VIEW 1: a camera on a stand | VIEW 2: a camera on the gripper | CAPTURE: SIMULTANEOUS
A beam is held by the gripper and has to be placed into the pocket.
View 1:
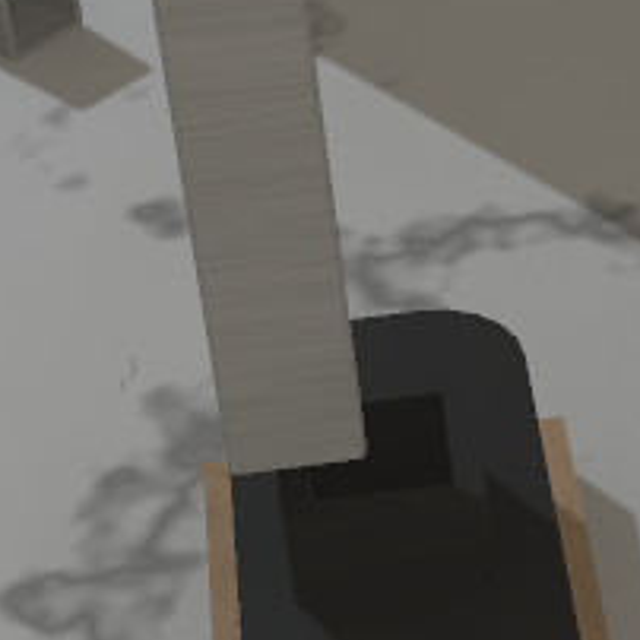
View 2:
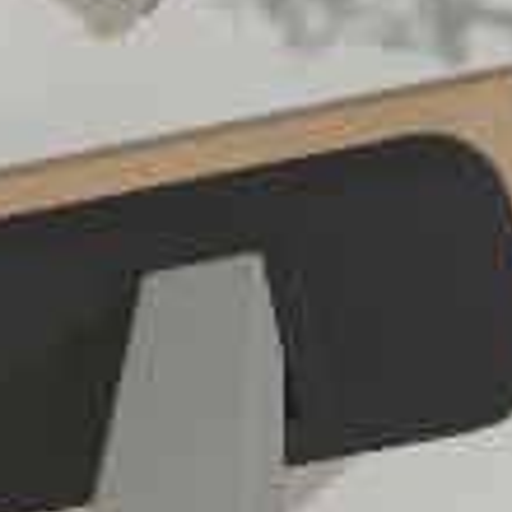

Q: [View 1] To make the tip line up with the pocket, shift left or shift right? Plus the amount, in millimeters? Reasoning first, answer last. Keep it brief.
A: Tip at [294, 424], pocket at [376, 446]
Gap along the axis ≈ 4.3 mm
Pushed straight in, it lands at [298, 454]
Its miss has a component of 78.1 px left
Scale that way ≈ 9.09 px/mm
Offset = 78.1 / 9.09 = 8.6 mm
Answer: 8.6 mm right
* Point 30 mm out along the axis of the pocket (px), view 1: [347, 224]
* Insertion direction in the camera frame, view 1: [0.10, 0.82, 0.56]
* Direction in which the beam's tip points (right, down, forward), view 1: [0.10, 0.83, 0.56]
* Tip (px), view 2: [213, 320]
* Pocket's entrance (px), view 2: [226, 373]
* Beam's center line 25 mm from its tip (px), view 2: [206, 390]
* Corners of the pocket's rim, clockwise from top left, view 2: [150, 326], [275, 302], [301, 420], [178, 443]
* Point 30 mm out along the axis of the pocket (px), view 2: [218, 463]
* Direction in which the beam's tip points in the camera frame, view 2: [0.02, -0.29, 0.96]
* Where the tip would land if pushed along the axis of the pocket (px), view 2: [214, 309]
